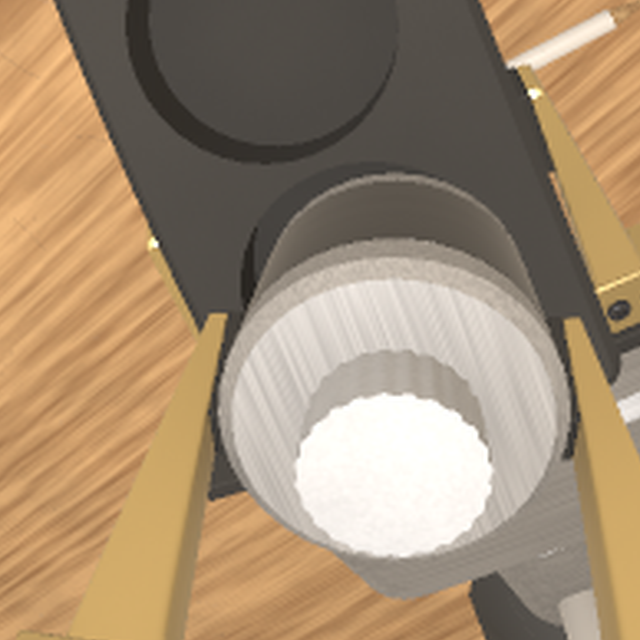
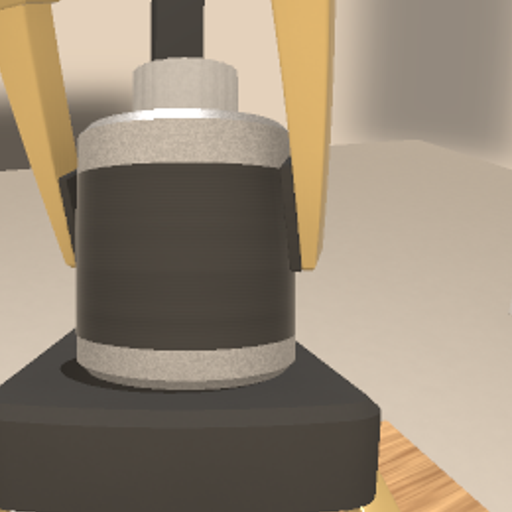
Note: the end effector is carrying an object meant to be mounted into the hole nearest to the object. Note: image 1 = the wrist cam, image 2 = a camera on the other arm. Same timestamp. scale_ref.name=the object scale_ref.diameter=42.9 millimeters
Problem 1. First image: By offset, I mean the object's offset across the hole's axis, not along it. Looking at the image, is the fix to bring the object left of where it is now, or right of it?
The fix is to bring it left.
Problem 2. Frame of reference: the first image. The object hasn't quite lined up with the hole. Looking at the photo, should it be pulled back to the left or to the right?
It should be pulled back to the left.
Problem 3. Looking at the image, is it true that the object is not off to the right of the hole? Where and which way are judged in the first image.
No
